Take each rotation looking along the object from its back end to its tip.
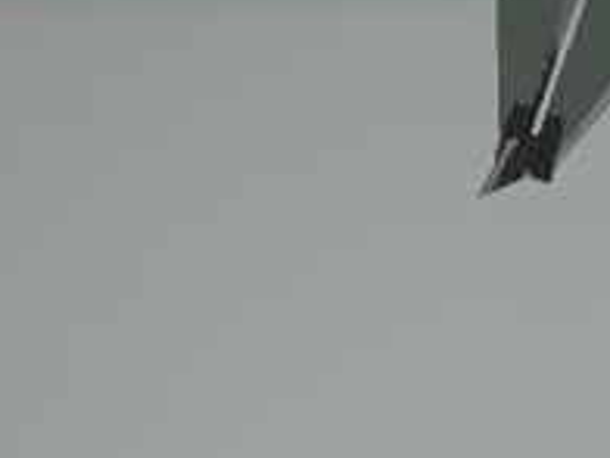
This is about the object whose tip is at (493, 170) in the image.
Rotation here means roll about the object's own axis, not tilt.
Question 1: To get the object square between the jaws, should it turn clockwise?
yes
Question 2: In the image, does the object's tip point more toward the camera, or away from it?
toward
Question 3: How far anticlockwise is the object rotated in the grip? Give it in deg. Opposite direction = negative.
16
